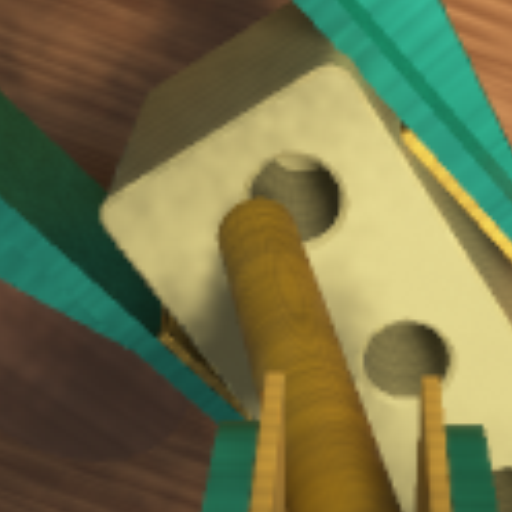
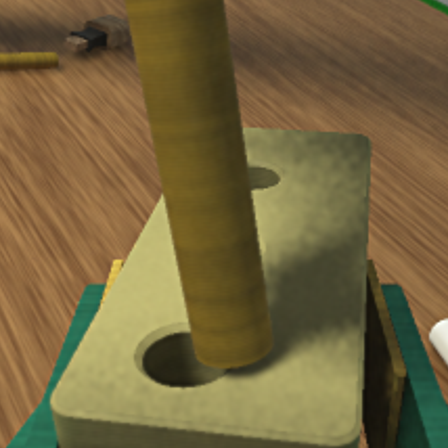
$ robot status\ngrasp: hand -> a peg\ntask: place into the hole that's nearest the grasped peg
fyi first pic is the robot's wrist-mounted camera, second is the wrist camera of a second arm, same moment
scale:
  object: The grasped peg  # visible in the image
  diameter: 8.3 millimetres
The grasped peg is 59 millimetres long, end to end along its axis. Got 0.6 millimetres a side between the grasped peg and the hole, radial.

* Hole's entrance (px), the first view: (294, 202)
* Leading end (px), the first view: (257, 235)
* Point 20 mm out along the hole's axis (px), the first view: (285, 289)
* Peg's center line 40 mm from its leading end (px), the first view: (322, 443)
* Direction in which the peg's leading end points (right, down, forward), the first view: [-0.20, -0.52, 0.83]
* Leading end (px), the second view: (234, 346)
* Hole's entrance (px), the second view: (186, 353)
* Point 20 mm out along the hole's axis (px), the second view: (175, 181)
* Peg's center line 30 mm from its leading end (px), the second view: (183, 53)
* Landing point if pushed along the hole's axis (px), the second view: (234, 353)
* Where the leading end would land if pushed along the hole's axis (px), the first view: (258, 232)

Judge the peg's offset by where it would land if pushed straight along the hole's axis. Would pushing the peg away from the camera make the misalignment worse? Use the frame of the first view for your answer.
Yes

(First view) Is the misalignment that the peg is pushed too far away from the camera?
Yes

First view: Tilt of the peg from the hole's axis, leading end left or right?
Left

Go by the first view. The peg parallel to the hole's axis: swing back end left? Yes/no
Yes

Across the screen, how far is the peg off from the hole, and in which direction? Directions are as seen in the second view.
5.1 mm to the right
